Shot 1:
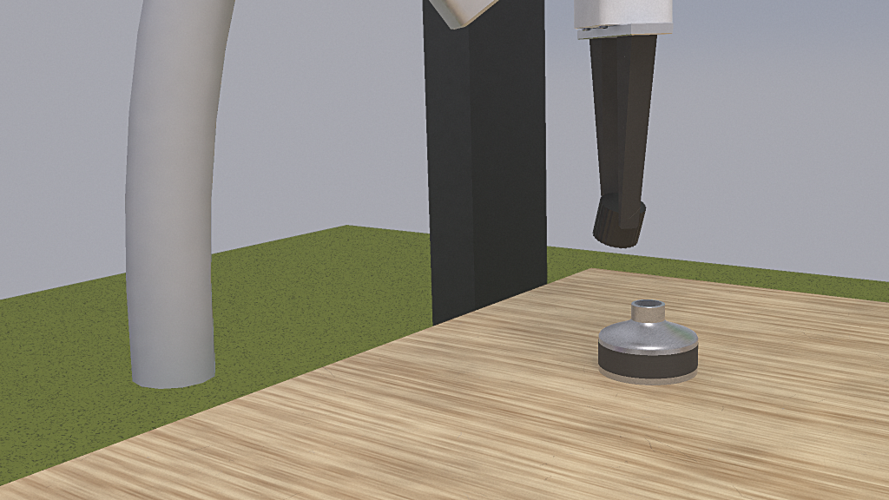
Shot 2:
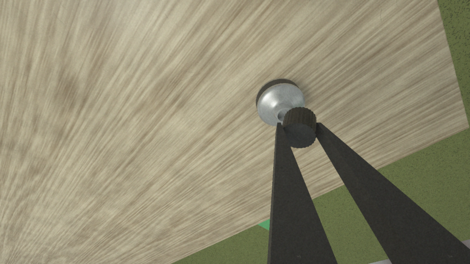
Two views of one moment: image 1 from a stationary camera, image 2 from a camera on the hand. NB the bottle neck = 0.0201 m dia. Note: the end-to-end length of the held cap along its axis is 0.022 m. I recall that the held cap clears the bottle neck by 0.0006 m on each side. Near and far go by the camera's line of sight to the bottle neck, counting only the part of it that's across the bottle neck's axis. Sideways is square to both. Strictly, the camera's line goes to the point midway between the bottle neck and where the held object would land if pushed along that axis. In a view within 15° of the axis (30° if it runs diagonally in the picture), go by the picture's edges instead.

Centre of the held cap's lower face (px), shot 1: (615, 236)
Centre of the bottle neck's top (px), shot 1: (648, 303)
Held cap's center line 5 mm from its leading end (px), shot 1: (616, 229)
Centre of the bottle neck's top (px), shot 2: (284, 115)
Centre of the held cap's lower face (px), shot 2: (299, 119)
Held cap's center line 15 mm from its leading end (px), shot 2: (298, 130)
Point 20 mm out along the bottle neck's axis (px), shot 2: (289, 125)
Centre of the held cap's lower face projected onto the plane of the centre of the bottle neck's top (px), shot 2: (288, 99)
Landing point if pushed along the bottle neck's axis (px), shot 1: (614, 305)
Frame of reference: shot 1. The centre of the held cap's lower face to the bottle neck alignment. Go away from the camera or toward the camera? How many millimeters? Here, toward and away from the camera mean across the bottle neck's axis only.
6.4 mm away
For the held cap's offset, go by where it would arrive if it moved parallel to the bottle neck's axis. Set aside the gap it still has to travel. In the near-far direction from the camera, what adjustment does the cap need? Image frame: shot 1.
Move it farther from the camera.
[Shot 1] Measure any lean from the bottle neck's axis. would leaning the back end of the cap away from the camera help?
yes
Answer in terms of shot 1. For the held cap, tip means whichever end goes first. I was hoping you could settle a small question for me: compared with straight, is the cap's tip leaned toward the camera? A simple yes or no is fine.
No
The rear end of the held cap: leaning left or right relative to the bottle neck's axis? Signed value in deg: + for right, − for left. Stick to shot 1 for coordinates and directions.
12
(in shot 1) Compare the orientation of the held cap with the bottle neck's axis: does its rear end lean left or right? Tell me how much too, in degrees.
12 degrees right
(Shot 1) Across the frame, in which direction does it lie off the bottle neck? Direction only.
left
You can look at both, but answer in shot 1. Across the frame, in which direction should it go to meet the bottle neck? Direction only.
right
